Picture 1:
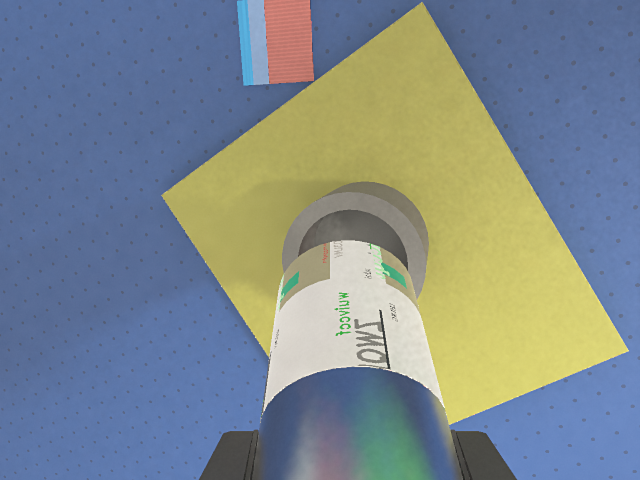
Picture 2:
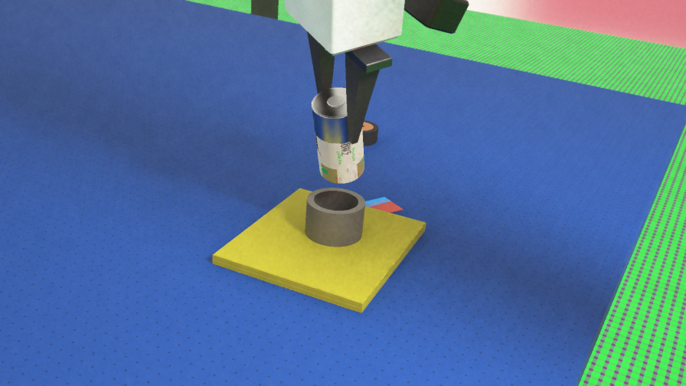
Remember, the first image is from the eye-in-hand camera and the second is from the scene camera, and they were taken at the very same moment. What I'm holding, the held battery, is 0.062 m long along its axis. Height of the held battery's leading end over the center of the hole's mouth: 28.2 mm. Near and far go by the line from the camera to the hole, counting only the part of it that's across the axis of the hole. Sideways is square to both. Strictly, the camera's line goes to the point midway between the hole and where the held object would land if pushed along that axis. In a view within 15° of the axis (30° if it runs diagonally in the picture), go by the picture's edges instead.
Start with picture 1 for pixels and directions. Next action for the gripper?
Tilt the held battery's tail end 20° left and 10° towards the camera, pivoting on its tip. Shift the held battery 3.2 mm left and 2.1 mm away from the camera. Then guide it straight in.

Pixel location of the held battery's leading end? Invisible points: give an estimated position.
(345, 296)

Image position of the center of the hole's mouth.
(351, 264)

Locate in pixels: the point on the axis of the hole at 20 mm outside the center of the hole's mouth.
(337, 286)

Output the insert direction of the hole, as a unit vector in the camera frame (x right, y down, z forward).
[0.23, -0.23, 0.95]

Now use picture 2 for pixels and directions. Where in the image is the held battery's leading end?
(342, 167)

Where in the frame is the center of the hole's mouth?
(336, 200)

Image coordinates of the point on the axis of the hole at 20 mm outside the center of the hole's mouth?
(338, 176)

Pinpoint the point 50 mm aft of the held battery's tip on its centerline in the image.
(337, 115)

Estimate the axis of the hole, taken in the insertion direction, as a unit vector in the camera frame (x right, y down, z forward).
[-0.08, 0.90, 0.44]

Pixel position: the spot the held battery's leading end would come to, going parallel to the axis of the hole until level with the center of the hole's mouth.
(339, 202)

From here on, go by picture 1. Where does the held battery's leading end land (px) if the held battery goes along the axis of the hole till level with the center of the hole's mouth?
(364, 264)

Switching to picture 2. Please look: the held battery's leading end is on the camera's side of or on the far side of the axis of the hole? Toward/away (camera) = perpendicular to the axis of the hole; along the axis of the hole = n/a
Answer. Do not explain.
Camera's side
